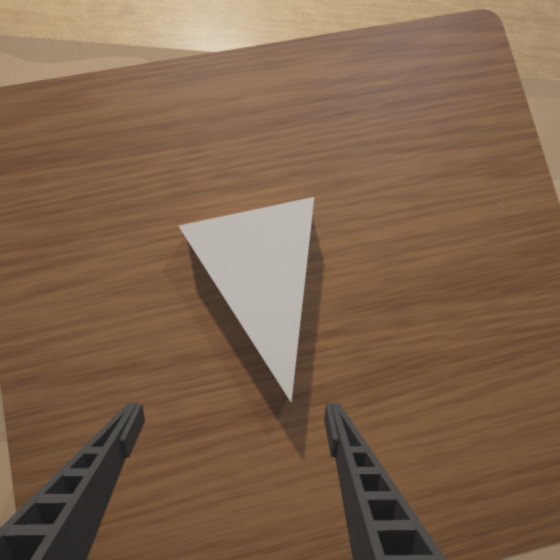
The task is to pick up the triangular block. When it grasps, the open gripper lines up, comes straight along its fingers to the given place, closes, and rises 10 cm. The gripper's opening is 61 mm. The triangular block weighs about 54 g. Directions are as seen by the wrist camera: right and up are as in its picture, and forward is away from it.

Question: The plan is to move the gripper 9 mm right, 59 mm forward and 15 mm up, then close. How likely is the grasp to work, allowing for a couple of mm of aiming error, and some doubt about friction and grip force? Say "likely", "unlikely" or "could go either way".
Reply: could go either way

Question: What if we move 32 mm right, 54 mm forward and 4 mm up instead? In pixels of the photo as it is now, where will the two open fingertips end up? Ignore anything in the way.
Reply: (252, 359) and (372, 360)

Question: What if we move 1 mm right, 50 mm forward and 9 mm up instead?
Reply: (188, 351) and (311, 352)

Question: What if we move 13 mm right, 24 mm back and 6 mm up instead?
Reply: (154, 425) and (383, 425)

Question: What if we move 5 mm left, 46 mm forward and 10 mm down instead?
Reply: (174, 393) and (302, 393)

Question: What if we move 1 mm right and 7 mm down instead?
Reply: (147, 433) and (328, 432)

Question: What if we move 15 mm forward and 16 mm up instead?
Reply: (160, 354) and (319, 356)

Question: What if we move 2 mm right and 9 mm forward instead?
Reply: (159, 401) and (326, 402)
